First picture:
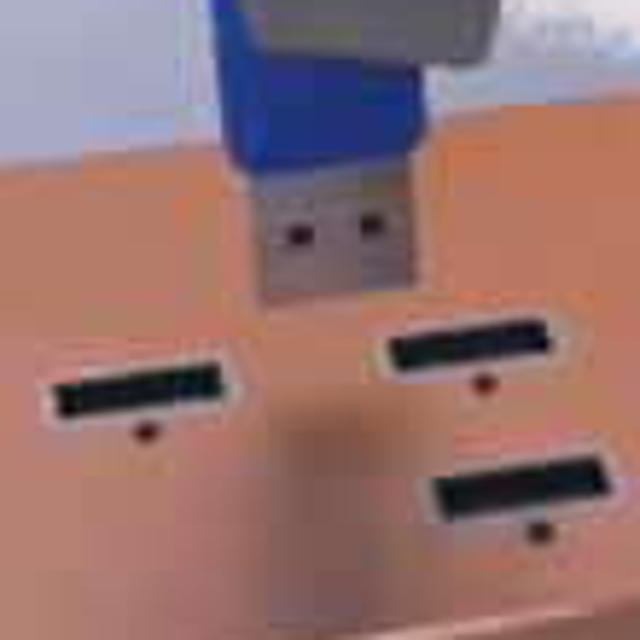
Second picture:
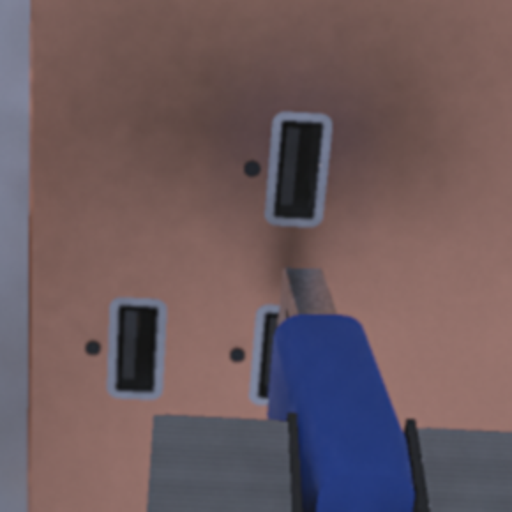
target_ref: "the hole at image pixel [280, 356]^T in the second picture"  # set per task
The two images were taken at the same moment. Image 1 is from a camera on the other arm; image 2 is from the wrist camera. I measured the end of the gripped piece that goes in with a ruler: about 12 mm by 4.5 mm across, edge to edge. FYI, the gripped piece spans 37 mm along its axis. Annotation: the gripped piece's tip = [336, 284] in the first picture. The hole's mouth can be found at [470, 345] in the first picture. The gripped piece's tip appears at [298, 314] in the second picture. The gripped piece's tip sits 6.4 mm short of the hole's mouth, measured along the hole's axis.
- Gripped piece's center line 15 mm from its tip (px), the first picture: [322, 102]
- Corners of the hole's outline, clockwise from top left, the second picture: [264, 311], [304, 313], [296, 399], [256, 398]
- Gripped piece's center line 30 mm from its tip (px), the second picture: [346, 484]
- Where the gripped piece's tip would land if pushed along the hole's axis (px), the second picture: [294, 284]
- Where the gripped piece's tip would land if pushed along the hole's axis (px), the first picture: [337, 356]

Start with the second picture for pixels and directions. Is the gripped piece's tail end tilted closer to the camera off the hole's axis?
Yes

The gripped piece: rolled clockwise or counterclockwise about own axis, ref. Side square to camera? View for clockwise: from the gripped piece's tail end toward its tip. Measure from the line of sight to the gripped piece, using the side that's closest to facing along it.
Clockwise

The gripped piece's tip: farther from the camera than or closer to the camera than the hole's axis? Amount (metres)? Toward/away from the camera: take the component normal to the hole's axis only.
Closer, 0.0097 m

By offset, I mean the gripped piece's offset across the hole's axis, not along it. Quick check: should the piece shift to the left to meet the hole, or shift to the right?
It should shift to the left.

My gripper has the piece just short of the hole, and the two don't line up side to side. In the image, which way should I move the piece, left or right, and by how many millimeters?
Left, 2.5 mm

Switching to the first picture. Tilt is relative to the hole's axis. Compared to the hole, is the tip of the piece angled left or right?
Right.

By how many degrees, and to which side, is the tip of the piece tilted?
3° to the right
